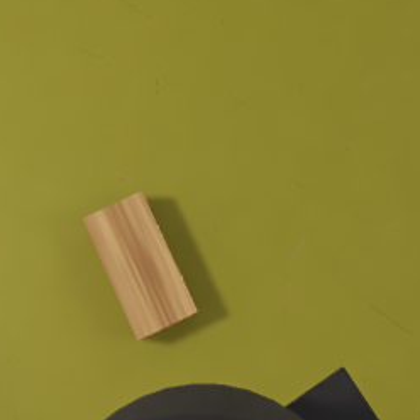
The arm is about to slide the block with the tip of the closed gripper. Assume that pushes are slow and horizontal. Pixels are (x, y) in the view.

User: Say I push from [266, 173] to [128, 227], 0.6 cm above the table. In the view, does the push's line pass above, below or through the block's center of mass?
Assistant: Above it

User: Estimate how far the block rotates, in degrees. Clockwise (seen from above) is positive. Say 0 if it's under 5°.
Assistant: -28
